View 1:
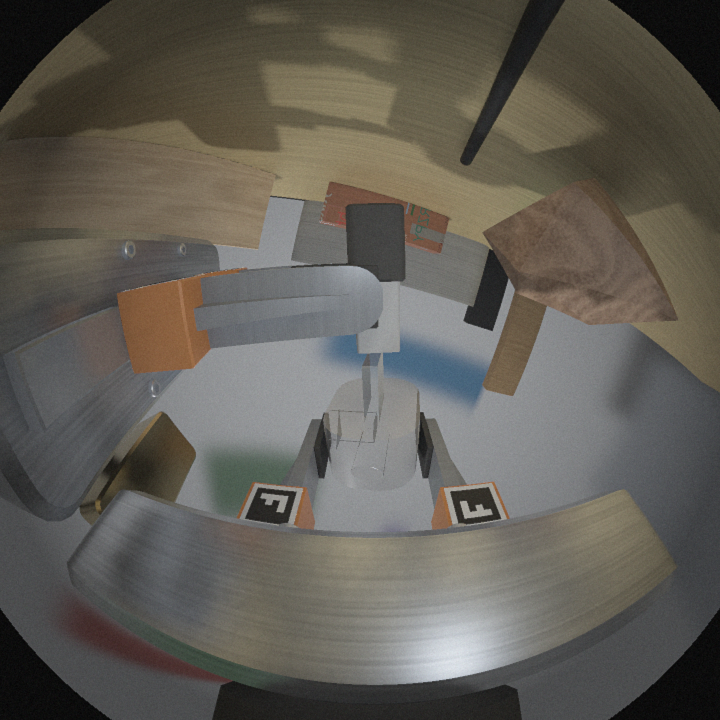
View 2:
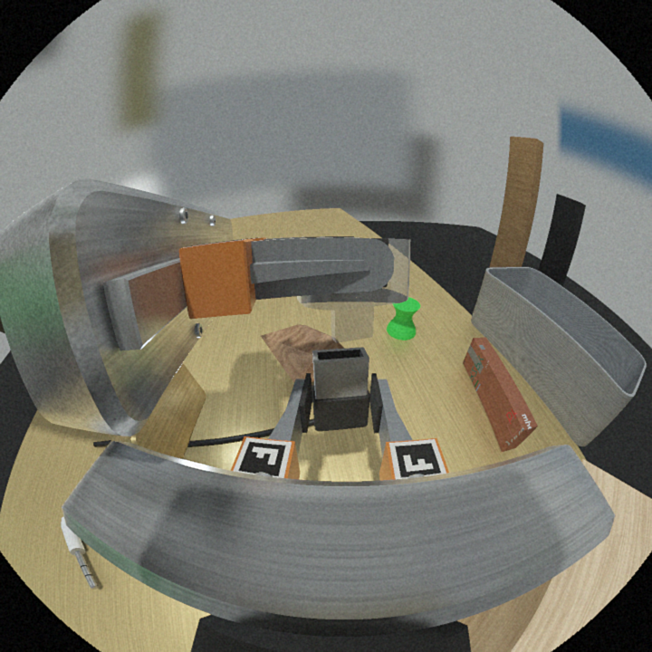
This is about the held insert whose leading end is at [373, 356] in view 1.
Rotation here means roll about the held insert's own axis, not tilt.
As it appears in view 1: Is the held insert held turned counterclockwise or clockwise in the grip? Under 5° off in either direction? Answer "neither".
clockwise
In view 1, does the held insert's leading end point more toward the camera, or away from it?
toward
